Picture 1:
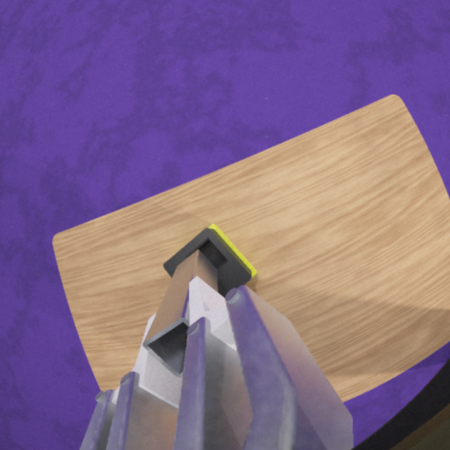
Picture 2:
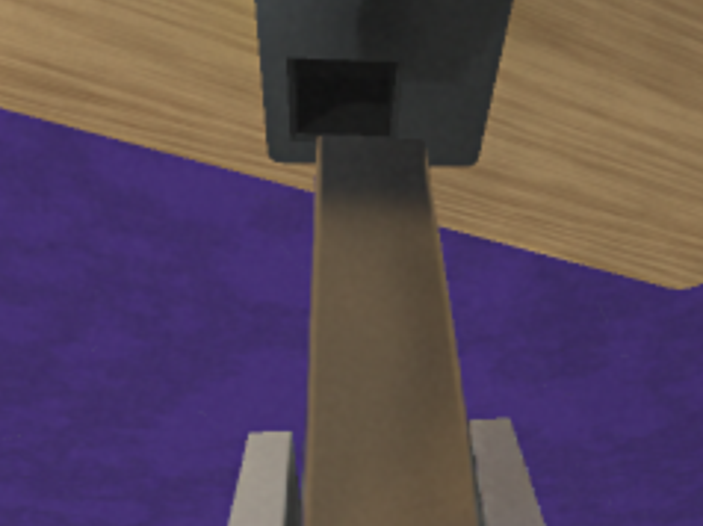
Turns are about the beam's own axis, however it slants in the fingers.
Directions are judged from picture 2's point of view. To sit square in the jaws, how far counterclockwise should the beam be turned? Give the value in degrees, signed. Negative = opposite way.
6
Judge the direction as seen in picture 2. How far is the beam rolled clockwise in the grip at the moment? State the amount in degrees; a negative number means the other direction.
6
